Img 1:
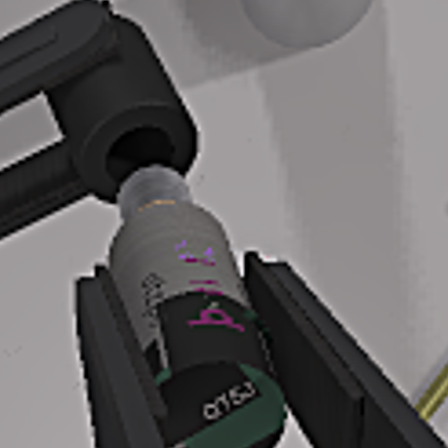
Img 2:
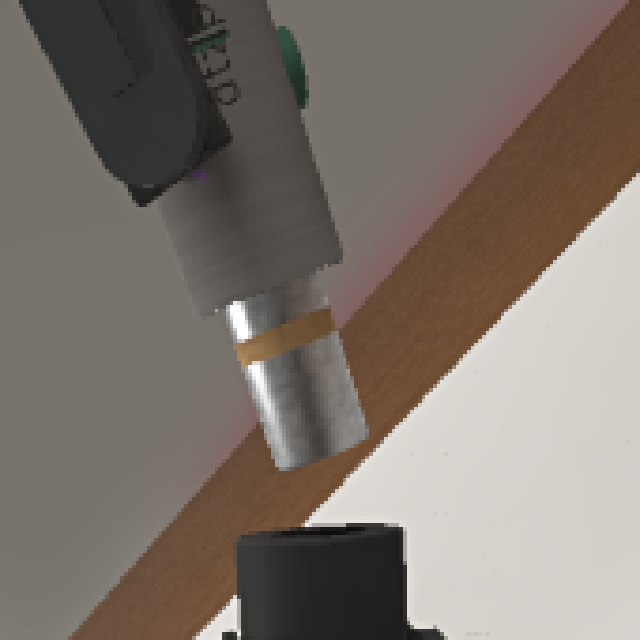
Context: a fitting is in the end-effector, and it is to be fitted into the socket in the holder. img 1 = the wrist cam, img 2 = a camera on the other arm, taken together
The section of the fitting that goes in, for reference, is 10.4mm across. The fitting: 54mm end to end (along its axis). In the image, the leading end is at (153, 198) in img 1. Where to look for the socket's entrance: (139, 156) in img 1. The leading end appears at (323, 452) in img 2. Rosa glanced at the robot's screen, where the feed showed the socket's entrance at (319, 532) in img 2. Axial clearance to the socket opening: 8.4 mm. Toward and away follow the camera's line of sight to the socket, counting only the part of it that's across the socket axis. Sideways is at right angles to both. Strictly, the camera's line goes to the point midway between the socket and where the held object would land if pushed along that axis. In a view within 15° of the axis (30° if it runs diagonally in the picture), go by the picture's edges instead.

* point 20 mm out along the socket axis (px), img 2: (311, 339)
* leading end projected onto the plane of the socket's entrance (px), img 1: (136, 162)
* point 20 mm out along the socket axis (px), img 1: (182, 244)
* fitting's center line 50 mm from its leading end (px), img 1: (207, 403)
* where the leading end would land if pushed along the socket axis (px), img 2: (326, 532)
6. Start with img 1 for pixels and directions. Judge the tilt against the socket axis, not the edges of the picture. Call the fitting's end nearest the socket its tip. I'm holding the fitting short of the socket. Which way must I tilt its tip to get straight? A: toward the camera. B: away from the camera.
A
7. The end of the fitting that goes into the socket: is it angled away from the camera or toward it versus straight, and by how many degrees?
Away from the camera, 17°
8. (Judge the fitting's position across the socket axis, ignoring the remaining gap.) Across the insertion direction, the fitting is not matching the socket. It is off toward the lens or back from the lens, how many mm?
Back from the lens, 1 mm.
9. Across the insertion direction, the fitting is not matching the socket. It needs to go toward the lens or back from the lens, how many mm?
Toward the lens, 1 mm.
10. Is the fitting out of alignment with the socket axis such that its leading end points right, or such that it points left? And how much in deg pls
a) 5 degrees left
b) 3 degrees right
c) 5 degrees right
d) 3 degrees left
c
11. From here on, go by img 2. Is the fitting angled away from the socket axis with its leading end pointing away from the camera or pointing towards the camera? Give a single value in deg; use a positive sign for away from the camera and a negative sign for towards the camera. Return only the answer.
6
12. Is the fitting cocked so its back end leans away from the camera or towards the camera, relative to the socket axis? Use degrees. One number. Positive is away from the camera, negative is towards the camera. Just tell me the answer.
-6
